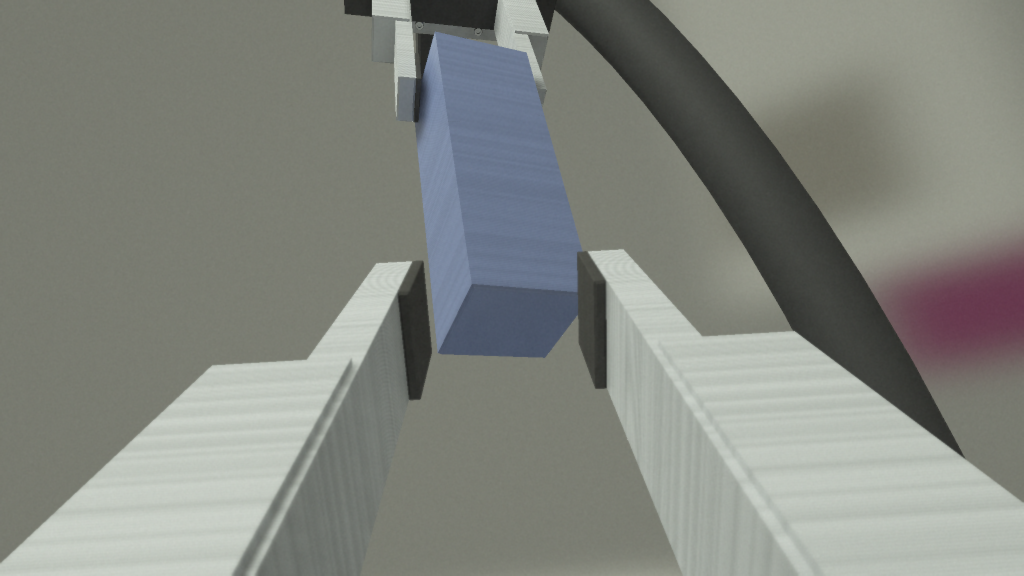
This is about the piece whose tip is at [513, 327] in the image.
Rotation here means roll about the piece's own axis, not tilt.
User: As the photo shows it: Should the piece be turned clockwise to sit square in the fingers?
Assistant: no
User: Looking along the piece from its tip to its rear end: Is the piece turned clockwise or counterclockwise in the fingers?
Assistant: clockwise
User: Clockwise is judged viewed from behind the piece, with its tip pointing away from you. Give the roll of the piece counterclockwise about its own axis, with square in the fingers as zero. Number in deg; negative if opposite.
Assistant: 9
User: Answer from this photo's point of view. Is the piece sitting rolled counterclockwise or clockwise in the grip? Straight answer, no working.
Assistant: clockwise
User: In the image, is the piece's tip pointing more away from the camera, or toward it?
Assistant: toward
